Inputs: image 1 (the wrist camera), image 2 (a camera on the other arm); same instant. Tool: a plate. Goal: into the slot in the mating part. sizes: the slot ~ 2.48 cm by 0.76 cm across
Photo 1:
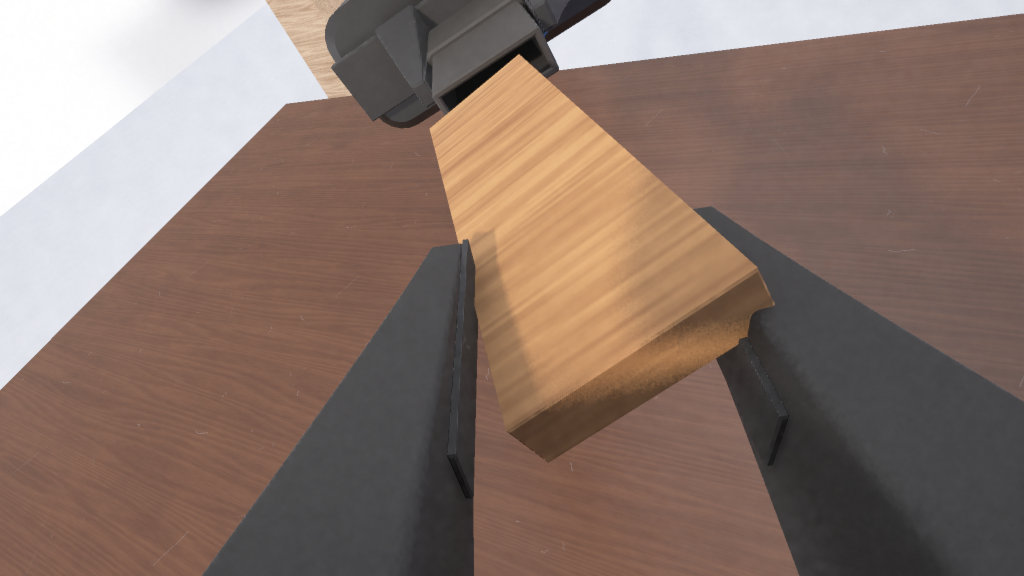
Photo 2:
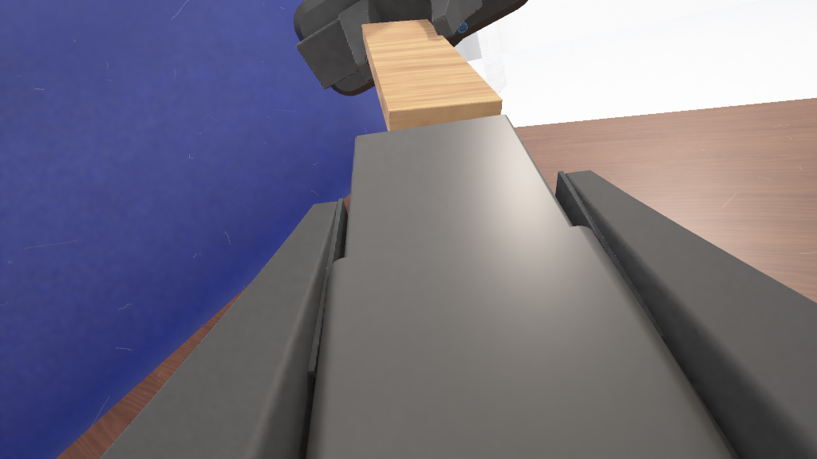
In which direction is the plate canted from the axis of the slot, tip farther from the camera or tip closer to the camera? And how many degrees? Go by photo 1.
Farther, 1°
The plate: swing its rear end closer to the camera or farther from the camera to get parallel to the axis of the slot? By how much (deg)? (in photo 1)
Farther, 1°
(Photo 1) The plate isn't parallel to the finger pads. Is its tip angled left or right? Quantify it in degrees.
Left, 11°
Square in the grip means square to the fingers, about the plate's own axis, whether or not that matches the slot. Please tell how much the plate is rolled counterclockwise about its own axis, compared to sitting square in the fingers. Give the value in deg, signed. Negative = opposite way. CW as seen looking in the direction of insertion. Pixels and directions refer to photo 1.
26
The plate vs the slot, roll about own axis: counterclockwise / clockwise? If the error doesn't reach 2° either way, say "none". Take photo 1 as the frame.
Counterclockwise
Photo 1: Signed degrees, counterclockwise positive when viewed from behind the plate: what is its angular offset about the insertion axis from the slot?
+5
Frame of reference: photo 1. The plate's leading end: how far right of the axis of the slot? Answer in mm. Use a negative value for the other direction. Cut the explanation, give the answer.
-4
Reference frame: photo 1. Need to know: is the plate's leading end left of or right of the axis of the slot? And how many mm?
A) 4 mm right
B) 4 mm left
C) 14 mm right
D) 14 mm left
B
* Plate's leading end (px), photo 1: (482,104)
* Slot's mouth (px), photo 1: (495,83)
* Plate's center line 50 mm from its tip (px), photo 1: (544,208)
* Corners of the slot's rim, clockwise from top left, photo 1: (440,98), (535,36), (551,67), (459,125)
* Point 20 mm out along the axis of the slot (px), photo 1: (505,112)
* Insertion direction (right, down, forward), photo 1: [-0.12, -0.61, 0.78]
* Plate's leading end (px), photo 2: (446,121)
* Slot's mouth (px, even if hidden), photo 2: (433,150)
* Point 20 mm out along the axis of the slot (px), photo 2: (423,108)
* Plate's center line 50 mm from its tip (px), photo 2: (408,55)
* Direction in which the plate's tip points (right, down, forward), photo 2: [0.16, 0.61, -0.78]
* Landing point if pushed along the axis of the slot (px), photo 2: (453,144)
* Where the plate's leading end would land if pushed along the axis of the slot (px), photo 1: (479,90)
